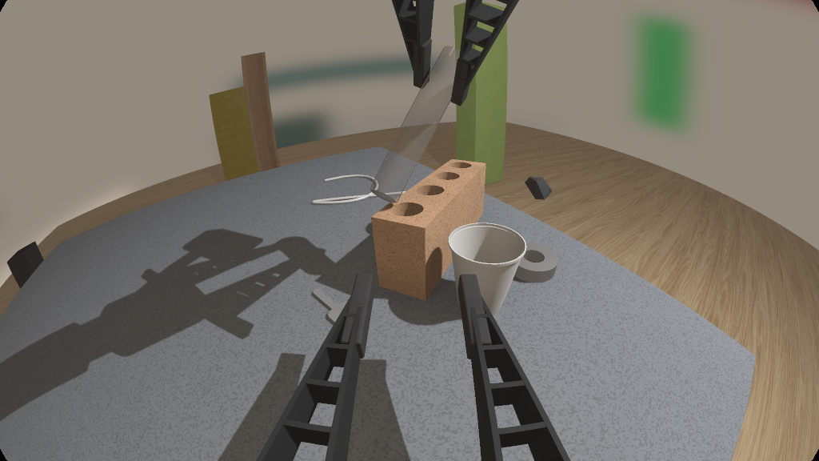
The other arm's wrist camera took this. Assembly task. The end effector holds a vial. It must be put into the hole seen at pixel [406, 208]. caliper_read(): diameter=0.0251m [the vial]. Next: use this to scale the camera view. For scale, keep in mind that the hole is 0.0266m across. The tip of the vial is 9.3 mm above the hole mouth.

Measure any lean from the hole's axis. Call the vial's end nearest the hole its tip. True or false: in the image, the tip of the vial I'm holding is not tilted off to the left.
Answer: False

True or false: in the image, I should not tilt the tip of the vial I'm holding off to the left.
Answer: True

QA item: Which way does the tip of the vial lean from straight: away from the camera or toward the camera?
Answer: The tip leans 10° toward the camera.

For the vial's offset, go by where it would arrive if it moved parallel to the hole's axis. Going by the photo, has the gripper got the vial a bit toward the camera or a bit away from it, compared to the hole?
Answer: A bit away from the camera, 8 mm.

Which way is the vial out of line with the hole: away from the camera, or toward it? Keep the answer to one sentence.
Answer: It is out of line away from the camera.
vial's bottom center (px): (383, 196)
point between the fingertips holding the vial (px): (439, 91)
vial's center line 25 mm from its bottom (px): (397, 168)
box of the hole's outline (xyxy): [390, 202, 423, 216]
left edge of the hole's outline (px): (390, 210)
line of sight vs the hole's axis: 65 degrees
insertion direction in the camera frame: [0.04, 0.87, 0.48]
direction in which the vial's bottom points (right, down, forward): [-0.45, 0.85, 0.26]
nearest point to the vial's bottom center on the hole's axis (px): (406, 198)
